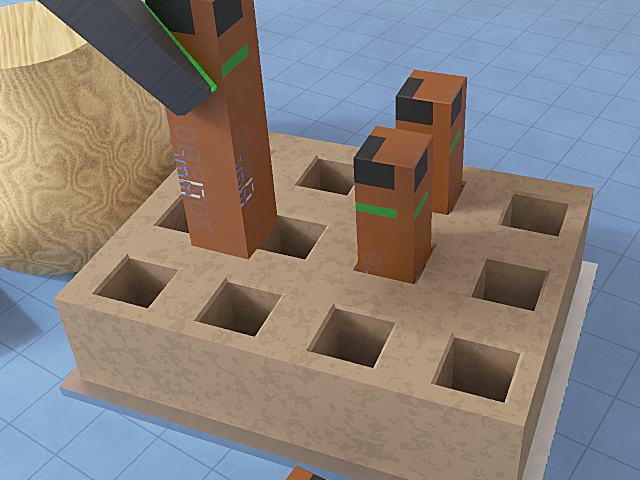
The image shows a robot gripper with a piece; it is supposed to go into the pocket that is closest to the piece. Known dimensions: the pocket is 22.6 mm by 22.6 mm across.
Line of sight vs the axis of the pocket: 47.6°
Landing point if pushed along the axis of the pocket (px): (246, 302)

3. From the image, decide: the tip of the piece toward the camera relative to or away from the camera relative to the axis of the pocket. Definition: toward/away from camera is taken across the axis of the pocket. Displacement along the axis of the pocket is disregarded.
Away

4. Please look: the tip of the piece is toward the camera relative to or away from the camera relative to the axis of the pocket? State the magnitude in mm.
Away, 1.5 mm

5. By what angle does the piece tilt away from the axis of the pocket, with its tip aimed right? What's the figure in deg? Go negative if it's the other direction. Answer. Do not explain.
-0.4
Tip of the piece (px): (235, 234)
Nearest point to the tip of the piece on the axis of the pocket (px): (229, 238)
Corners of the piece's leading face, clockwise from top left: (223, 211), (276, 223), (248, 259), (193, 246)

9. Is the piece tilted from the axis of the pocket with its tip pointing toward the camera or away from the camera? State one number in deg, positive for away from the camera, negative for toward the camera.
-0.7

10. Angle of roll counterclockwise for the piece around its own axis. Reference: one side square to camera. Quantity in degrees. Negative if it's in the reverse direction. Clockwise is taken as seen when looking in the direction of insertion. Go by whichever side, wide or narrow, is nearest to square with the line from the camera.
-33.7
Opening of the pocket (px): (240, 305)
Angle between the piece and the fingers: 40.1°
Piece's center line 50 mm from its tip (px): (216, 105)
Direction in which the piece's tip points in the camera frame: [0.06, 0.79, 0.61]
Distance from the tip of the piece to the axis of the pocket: 2.7 mm
